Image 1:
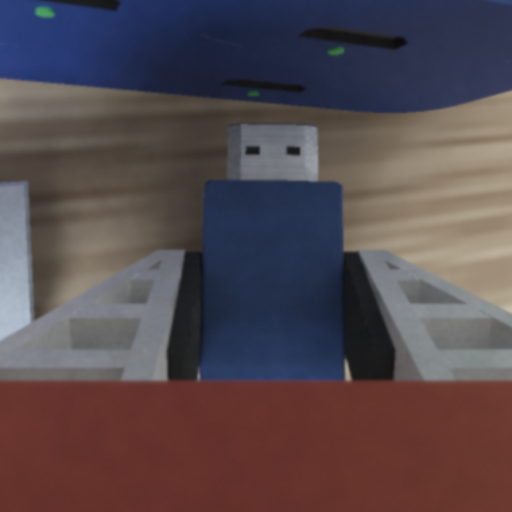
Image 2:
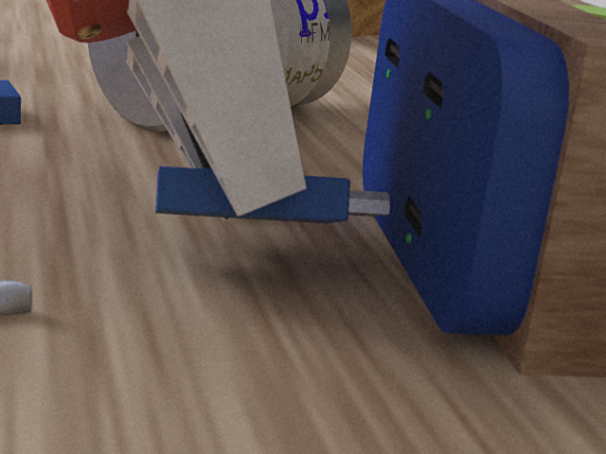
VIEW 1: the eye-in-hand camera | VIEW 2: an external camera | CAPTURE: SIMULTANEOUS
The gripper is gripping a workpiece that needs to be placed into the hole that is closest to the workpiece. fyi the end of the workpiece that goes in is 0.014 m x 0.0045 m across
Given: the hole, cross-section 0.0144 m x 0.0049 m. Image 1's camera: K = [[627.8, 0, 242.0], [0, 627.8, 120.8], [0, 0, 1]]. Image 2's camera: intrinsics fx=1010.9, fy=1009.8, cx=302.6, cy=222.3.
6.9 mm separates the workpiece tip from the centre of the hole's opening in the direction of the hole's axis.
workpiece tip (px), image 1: [272, 125]
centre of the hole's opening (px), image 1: [266, 85]
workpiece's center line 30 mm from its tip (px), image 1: [271, 324]
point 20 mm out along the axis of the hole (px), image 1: [266, 210]
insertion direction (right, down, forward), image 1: [0.00, -0.98, 0.18]
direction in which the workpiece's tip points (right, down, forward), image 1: [0.01, -0.98, 0.19]
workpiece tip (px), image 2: [382, 204]
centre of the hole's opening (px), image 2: [413, 215]
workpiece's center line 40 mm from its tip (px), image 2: [187, 192]
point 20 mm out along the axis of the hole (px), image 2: [318, 209]
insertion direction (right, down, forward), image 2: [0.98, 0.05, 0.17]
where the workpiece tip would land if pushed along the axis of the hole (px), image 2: [414, 206]
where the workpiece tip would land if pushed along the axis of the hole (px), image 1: [272, 83]
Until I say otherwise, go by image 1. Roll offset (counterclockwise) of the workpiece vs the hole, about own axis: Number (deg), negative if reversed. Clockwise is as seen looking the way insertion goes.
22
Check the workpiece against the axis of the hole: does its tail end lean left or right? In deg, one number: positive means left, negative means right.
1
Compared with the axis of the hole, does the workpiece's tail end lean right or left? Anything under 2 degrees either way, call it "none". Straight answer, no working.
none
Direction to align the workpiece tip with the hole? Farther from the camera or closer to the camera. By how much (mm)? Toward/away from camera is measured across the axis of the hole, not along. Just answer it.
farther, 1.7 mm
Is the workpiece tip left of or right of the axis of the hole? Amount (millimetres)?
right, 0.9 mm
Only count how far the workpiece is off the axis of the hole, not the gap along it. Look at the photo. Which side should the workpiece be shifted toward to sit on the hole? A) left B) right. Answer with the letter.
A
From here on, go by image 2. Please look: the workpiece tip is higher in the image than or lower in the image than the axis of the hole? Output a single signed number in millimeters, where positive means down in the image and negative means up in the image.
-1.8
